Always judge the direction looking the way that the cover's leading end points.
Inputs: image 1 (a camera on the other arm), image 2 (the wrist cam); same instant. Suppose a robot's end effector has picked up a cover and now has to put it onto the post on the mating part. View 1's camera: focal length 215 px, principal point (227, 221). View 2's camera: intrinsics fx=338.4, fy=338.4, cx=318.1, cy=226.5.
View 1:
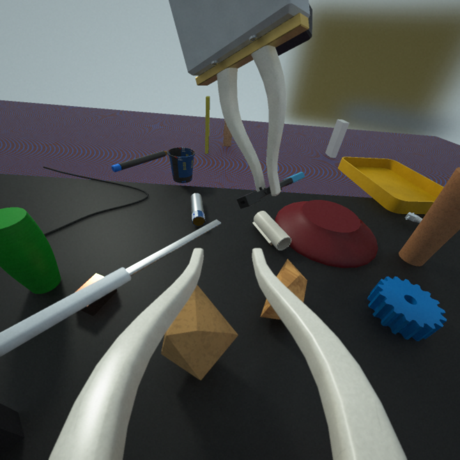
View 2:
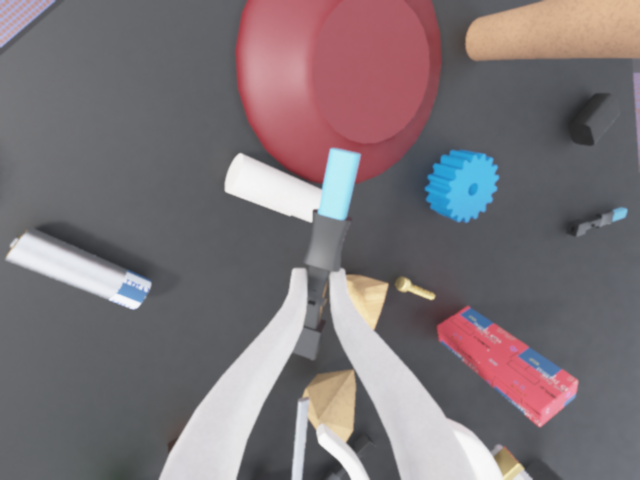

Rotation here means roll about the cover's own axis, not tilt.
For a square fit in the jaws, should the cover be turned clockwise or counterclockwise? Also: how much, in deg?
counterclockwise, 15.5 deg
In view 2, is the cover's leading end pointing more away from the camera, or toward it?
away
